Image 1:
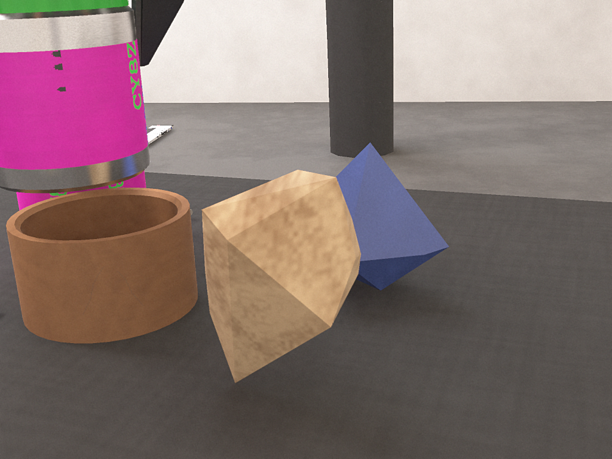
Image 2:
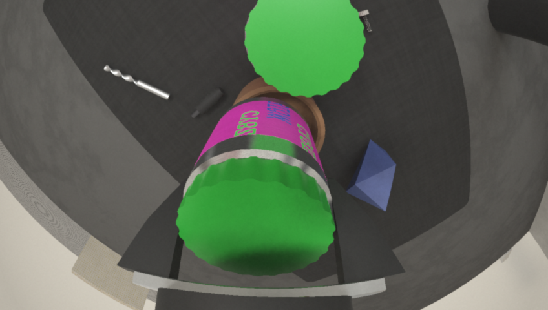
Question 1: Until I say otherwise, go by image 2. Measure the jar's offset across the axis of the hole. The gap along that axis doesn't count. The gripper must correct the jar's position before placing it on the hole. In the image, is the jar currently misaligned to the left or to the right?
To the left
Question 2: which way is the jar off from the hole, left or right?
left
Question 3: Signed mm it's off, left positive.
8.3 mm
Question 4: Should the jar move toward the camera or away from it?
away
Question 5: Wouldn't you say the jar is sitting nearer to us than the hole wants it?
Yes
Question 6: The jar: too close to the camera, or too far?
Too close
